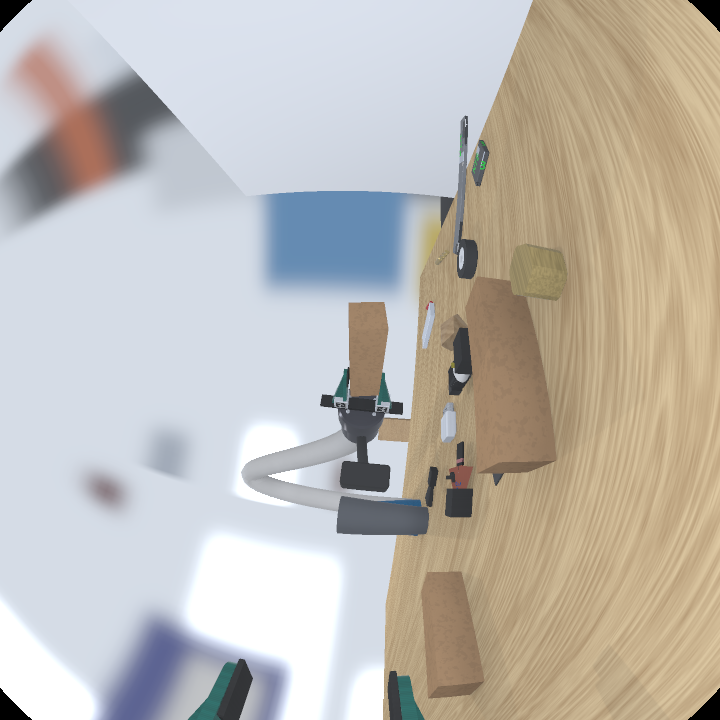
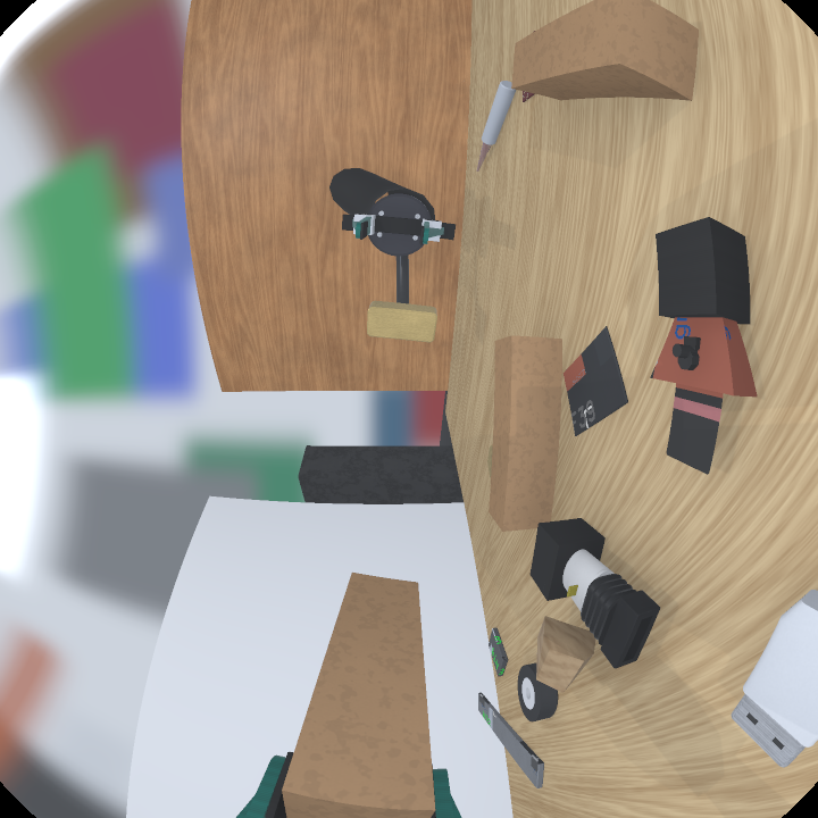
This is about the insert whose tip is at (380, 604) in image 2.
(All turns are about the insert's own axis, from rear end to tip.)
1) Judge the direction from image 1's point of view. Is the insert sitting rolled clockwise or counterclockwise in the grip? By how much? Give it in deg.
Counterclockwise, 9°

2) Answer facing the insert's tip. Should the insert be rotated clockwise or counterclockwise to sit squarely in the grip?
Clockwise
